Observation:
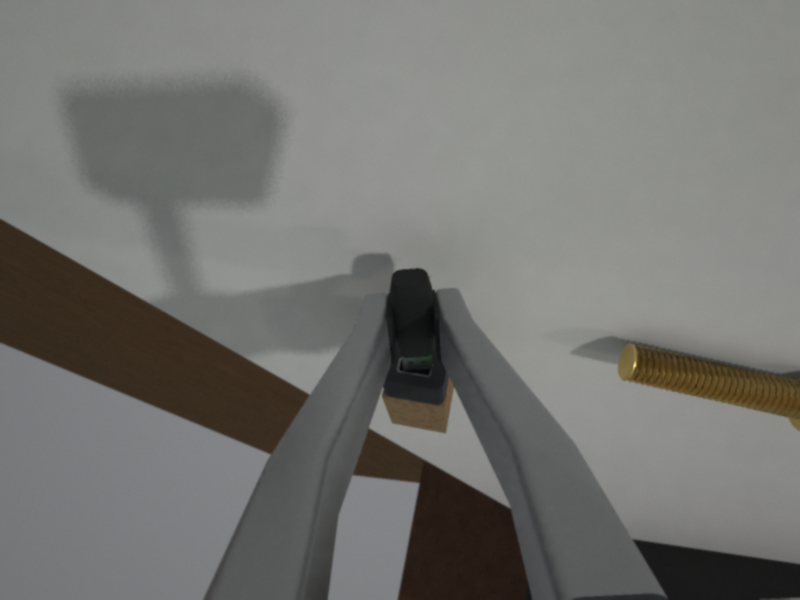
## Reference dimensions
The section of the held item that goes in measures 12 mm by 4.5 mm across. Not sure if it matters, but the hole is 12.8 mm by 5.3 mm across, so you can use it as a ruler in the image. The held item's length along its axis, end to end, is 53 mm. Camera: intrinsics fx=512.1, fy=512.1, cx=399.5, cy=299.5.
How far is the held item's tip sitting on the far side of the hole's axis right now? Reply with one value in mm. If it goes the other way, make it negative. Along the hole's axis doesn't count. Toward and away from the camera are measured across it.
0.1
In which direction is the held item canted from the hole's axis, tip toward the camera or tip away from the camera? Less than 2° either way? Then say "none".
toward
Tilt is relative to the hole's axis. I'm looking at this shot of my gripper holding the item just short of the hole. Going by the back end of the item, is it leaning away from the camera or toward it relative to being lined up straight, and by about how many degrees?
Away from the camera, 9.8°
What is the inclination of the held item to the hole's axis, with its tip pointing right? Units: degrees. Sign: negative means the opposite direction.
-2.5
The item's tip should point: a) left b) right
b
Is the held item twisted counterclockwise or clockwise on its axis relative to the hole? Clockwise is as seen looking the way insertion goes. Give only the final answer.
counterclockwise
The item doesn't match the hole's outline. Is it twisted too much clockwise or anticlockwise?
anticlockwise
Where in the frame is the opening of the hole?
(414, 367)
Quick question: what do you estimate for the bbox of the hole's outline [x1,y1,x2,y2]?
[398, 358, 431, 375]
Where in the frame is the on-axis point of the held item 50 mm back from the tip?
(410, 284)
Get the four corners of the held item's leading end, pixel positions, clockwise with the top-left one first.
(402, 361), (431, 359), (432, 368), (403, 370)
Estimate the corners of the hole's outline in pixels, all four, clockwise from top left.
(401, 358), (431, 363), (429, 375), (398, 370)
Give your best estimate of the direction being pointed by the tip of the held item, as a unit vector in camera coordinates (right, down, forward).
[0.07, 0.63, 0.77]
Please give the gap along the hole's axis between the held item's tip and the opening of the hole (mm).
1.6 mm
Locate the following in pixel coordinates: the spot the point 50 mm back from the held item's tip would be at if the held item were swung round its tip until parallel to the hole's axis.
(407, 306)
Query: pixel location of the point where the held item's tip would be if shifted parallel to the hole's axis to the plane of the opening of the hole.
(417, 366)
